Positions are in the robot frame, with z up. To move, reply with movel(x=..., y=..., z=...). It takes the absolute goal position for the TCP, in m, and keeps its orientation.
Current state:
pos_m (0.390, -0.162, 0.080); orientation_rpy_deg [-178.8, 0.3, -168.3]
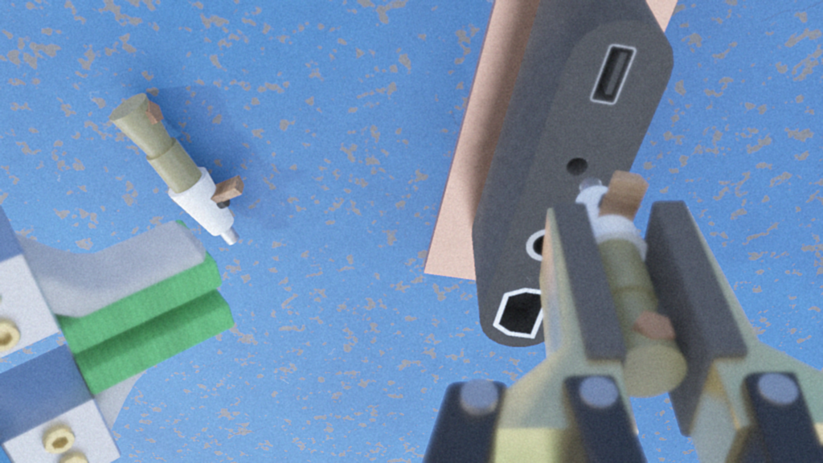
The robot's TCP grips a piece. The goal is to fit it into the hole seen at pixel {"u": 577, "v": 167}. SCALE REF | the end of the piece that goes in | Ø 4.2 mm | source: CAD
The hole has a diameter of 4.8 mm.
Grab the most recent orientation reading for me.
[-178.8, 0.3, -168.3]
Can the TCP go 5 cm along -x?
movel(x=0.340, y=-0.162, z=0.080)
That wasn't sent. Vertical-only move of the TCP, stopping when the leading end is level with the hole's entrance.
movel(x=0.390, y=-0.162, z=0.061)
